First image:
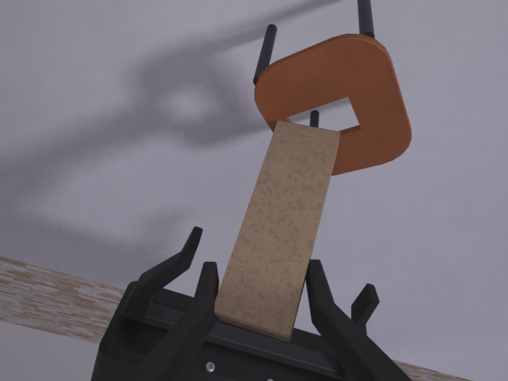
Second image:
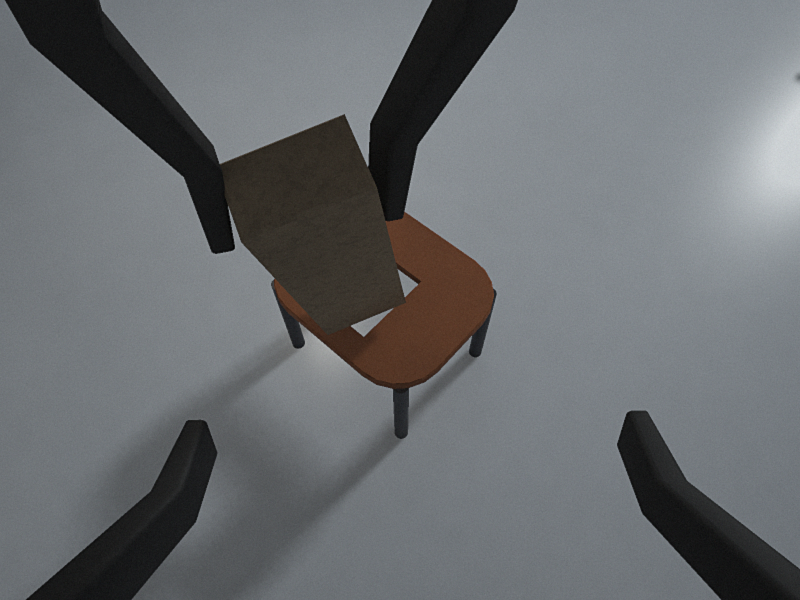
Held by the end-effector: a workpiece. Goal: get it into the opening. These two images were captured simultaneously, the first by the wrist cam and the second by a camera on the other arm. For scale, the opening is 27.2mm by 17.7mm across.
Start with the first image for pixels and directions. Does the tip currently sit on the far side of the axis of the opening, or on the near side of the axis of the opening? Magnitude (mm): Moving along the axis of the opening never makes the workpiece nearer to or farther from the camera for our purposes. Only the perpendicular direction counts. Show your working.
The first image: tip at (308, 136), opening at (323, 123)
The second image: tip at (357, 295), opening at (373, 292)
Let g be the gap along the axis, d the offset away from the first image's camera, and s the offset to the right in the first image
s ≈ -5.9 mm
In the first image it looks 5.6 mm out along the axis: 0.64 g + 0.77 d + 0.02 s = 5.6
In the second image it looks -0.7 mm out along the axis: 0.52 g - 0.81 d + 0.26 s = -0.7
Solving: g = 5.7 mm, d = 2.7 mm
Answer: 2.7 mm to the far side
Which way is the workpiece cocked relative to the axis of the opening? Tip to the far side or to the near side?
Near side
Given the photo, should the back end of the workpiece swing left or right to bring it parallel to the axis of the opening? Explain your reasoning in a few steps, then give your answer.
Tip at (308, 136)
50 mm back along its center line: (276, 246)
If it were straight, that would be at (299, 236)
The difference has a component of 24.4 px left
At about 2.86 px/mm, that's 24.4 / 2.86 = 8.5 mm
Its back end leans asin(8.5 / 50) = 10° that way, so its tip points right
Answer: Right
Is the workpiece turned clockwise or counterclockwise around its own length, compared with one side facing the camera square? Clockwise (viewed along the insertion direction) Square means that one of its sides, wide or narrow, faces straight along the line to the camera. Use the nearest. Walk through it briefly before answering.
Across its tip, its midline runs from (280, 131) to (337, 142)
Square to the camera, that would run from (280, 129) to (336, 144)
So it's rolled about 7° counterclockwise
Answer: Counterclockwise
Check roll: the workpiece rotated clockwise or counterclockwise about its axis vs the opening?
Clockwise
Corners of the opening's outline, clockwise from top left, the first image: (285, 117), (348, 97), (361, 129), (302, 146)
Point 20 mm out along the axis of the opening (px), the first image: (321, 156)
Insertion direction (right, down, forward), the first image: [0.15, -0.76, 0.63]
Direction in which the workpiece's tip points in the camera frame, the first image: [0.30, -0.86, 0.41]
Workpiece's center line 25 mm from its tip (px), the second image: (344, 270)
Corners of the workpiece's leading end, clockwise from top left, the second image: (313, 289), (385, 260), (403, 302), (329, 332)
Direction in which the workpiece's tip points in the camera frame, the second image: [0.07, 0.26, 0.96]
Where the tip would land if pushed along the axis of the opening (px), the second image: (359, 305)
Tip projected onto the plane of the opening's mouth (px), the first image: (309, 127)
